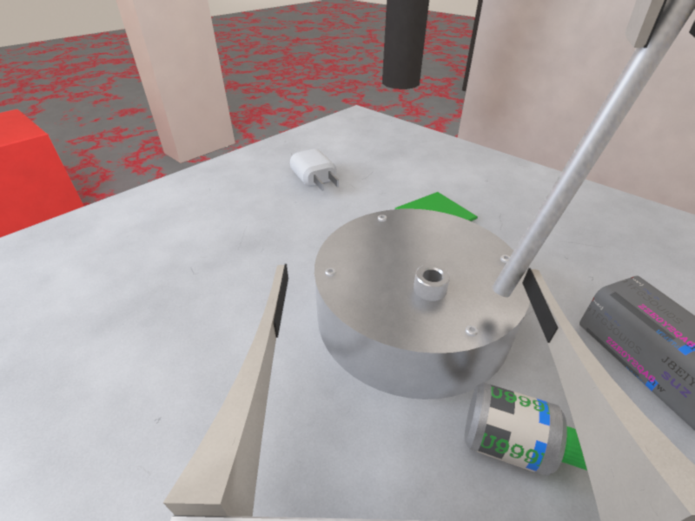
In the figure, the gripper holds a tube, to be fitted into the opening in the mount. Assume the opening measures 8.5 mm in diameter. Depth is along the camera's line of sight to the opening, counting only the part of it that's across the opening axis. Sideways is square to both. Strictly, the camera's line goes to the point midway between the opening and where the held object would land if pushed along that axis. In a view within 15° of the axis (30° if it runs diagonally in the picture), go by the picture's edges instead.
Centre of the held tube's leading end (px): [501, 291]
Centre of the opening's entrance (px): [432, 274]
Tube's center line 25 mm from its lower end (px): [532, 240]
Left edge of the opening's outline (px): [423, 272]
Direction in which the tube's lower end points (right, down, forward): [-0.28, 0.81, 0.51]
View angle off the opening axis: 48.9°
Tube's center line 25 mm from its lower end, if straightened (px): [517, 243]
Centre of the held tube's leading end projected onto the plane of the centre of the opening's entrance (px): [499, 295]
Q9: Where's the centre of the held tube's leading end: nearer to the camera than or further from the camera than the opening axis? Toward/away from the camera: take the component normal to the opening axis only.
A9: Nearer
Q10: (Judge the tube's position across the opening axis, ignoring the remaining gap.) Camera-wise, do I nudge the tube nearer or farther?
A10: farther
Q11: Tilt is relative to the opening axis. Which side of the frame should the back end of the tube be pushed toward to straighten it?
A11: Left
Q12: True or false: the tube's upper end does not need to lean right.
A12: true
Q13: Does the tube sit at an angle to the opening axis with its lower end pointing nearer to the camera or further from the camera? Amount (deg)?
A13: 13.7° nearer
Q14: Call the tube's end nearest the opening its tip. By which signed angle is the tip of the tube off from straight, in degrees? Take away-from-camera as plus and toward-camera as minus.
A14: -13.7°
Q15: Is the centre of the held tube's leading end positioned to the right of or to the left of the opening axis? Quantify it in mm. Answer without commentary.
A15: 28.6 mm right
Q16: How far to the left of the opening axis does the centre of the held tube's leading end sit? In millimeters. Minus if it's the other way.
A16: -28.6
